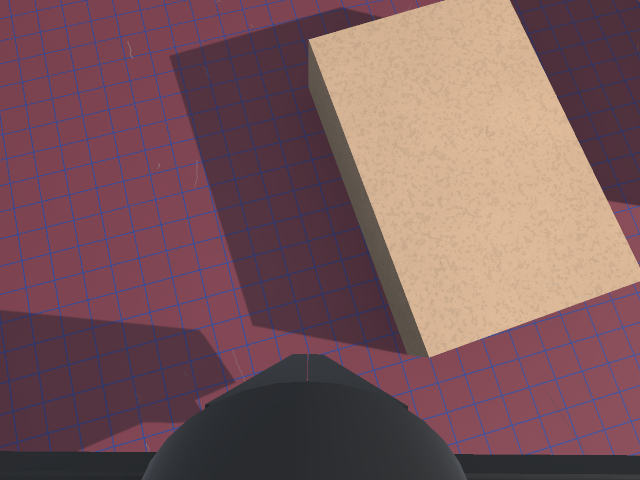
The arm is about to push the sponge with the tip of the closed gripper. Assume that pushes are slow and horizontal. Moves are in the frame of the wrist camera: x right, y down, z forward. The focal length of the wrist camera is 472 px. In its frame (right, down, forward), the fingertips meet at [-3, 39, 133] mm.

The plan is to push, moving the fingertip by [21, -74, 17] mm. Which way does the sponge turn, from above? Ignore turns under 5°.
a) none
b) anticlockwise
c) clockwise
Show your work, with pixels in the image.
The push goes from [307, 378] to [376, 129].
In the image, it goes mostly up.
The center of mass is at [454, 170]. Projected to the push's height, it's at [458, 166].
The push's line passes left of the center of mass.
Pushing up, left of the center of mass, turns it clockwise.
Answer: c
